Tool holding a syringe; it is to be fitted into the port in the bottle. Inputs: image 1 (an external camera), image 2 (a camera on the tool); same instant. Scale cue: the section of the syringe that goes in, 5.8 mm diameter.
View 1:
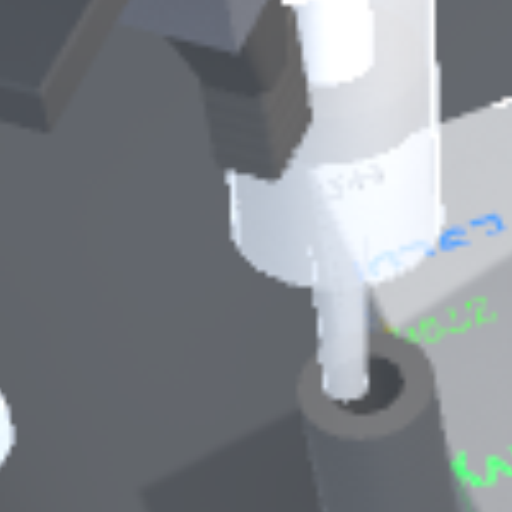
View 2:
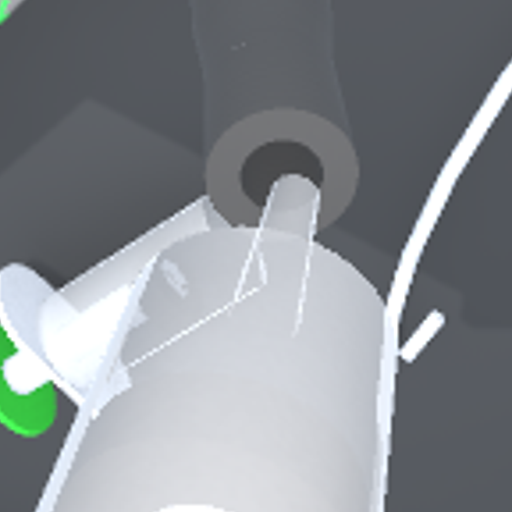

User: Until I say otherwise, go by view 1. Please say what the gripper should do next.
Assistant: Swing the syringe's tail end 6 degrees left and 10 degrees towards the camera, pivoting on its tip. Shift the syringe 2.2 mm right. Then guide it straight in.
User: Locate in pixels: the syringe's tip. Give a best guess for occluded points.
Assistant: (345, 386)
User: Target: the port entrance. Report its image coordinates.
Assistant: (366, 384)
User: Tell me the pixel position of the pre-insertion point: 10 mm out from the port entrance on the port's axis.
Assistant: (354, 325)
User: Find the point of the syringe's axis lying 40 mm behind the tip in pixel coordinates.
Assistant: (330, 87)
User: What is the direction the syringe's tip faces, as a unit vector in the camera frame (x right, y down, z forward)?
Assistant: [-0.02, 0.78, 0.63]
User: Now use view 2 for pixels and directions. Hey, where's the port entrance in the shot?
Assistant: (281, 176)
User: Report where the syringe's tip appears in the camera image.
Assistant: (295, 195)
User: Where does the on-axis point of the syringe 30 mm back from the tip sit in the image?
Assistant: (241, 407)
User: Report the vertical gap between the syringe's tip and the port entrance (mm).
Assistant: 0.6 mm
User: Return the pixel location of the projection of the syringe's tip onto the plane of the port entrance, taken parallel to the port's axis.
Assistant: (294, 192)
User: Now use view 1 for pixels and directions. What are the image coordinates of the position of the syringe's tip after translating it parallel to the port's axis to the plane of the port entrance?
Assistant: (346, 390)
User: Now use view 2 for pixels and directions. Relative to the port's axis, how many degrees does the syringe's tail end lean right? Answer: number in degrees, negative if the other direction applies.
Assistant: -12
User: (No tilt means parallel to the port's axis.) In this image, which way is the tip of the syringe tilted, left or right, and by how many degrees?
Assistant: Right, 12 degrees
